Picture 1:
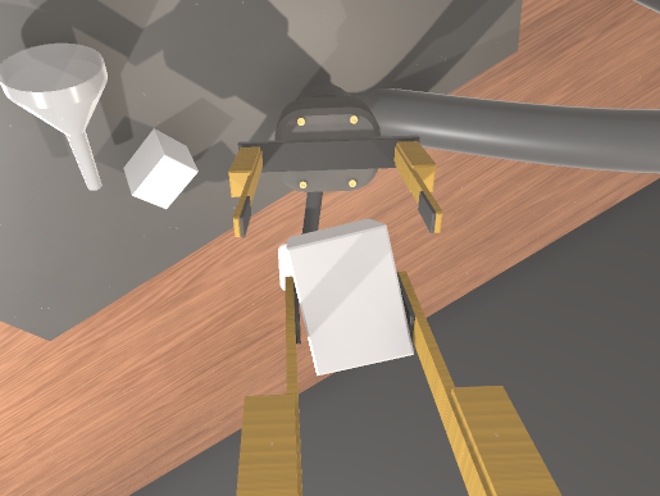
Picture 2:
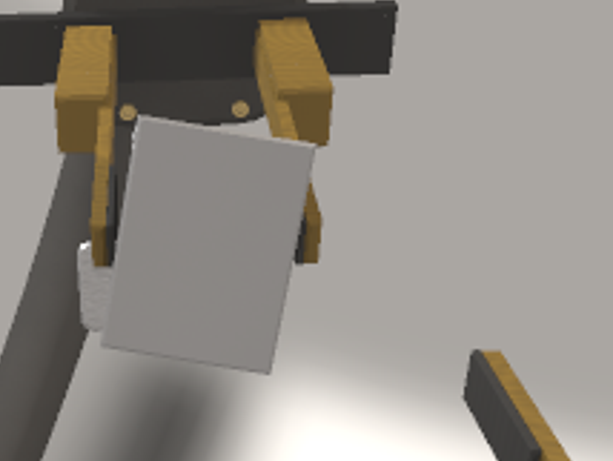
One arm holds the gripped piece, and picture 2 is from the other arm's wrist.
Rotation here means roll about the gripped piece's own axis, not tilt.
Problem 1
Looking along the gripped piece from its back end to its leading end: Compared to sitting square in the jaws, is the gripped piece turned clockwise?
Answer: No

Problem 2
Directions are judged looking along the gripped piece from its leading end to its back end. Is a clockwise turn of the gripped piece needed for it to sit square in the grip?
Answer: No

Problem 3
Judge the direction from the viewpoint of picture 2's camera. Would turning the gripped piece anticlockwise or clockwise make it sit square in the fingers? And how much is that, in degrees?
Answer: 11° anticlockwise

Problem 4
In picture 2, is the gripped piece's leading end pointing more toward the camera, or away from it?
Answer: Toward
